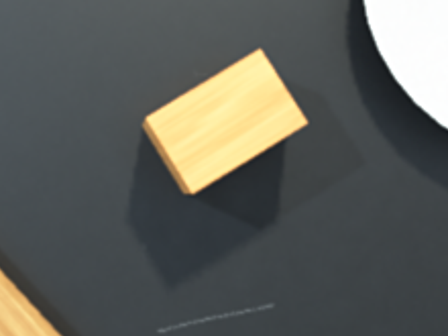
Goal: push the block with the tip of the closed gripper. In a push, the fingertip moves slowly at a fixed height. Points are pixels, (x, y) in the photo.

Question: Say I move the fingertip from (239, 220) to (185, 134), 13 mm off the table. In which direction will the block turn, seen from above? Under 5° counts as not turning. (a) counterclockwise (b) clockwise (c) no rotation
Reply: b
